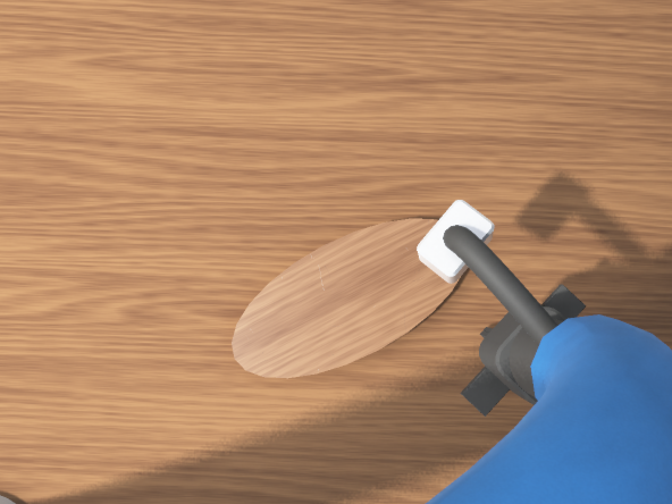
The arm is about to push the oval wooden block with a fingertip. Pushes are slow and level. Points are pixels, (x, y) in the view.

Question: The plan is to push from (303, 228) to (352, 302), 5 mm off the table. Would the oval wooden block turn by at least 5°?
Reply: No
